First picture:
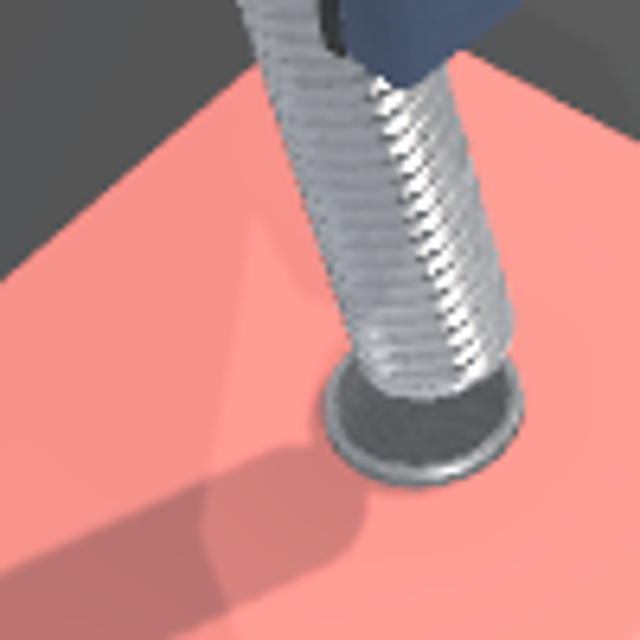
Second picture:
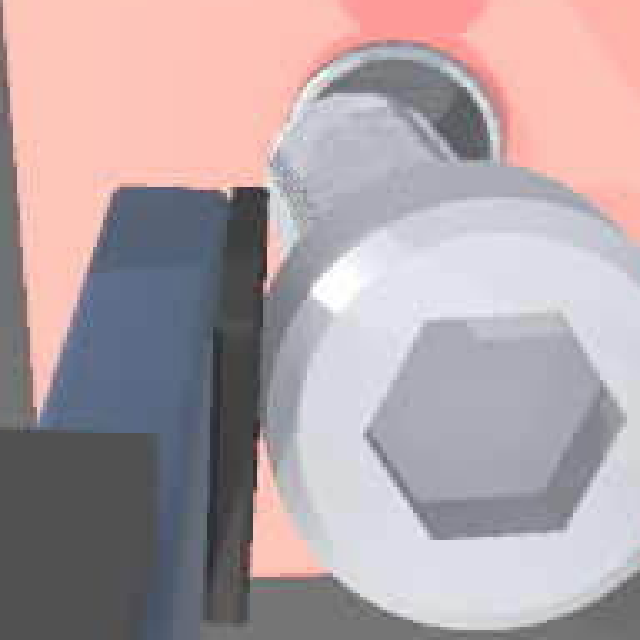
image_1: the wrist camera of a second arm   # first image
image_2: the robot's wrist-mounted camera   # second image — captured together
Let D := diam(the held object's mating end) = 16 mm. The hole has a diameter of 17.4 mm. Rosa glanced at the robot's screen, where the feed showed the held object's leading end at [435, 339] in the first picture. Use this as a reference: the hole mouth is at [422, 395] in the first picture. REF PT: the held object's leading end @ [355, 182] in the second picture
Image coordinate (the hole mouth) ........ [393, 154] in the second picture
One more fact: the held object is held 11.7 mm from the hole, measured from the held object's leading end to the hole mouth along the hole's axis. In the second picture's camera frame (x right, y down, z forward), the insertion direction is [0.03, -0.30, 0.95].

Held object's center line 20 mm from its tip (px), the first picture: [392, 195]
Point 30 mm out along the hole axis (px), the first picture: [393, 186]
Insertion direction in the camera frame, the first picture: [0.10, 0.68, 0.73]
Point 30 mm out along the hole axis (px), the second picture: [406, 249]
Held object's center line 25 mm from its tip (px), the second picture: [392, 246]
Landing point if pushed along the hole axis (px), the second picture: [353, 149]
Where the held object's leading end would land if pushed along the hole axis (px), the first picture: [445, 416]
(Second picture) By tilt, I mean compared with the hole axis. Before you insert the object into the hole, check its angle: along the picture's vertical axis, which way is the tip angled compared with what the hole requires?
Down
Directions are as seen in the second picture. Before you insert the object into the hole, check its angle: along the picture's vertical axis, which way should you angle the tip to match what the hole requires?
Up
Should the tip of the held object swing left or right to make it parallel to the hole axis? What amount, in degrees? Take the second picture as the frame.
5.1 deg right
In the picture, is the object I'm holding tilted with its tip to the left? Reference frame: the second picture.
Yes
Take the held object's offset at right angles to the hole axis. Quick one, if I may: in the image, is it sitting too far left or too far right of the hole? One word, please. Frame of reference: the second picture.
left
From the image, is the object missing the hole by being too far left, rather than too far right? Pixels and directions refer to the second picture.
Yes
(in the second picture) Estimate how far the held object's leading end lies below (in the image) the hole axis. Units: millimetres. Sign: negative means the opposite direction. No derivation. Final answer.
0
